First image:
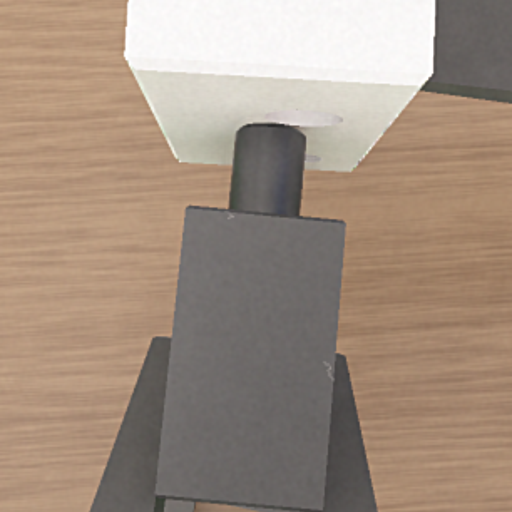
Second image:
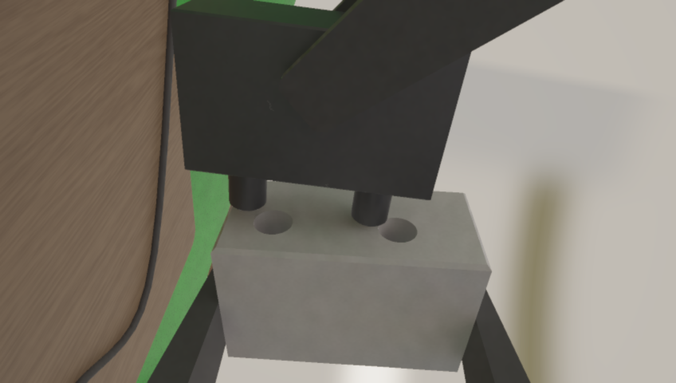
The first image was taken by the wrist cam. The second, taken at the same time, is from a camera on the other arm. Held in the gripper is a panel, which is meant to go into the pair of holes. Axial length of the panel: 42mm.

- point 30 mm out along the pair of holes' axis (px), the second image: (341, 100)
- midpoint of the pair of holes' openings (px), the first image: (296, 140)

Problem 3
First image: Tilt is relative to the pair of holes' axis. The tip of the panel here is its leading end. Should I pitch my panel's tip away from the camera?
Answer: No.
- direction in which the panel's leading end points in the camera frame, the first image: [0.09, -0.98, 0.14]
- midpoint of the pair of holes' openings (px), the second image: (335, 225)
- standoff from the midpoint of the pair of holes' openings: 1.4 mm

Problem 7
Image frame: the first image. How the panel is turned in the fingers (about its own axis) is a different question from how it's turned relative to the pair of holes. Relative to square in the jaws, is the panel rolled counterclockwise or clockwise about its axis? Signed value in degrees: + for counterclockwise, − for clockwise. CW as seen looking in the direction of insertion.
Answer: 0
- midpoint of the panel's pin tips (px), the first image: (266, 157)
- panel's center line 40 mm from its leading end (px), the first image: (238, 460)
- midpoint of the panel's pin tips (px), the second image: (308, 209)

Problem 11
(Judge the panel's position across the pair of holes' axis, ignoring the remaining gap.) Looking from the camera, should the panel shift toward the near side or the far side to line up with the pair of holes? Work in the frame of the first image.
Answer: Near side

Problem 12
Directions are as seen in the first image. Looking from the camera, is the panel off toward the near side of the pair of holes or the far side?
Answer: Far side
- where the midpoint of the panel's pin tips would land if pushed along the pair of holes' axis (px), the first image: (267, 147)
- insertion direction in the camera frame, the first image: [0.06, -1.00, 0.08]

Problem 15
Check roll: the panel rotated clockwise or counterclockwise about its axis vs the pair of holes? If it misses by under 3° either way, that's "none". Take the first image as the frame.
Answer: none
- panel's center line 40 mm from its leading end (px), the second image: (324, 29)
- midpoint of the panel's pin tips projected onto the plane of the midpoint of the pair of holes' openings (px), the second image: (308, 214)
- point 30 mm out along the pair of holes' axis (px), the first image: (284, 376)

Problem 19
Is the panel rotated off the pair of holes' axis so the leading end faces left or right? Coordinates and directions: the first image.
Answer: right

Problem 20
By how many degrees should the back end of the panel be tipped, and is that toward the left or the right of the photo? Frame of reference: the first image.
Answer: 2°, toward the right.

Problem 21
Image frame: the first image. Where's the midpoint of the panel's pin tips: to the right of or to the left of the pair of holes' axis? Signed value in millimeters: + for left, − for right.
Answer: 3.8

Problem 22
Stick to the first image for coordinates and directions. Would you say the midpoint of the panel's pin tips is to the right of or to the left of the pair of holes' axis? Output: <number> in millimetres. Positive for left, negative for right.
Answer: 3.8

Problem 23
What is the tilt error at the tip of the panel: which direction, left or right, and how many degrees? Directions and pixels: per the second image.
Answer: Left, 4°

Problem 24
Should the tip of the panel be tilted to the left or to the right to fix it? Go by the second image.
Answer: The tip should be tilted to the right.
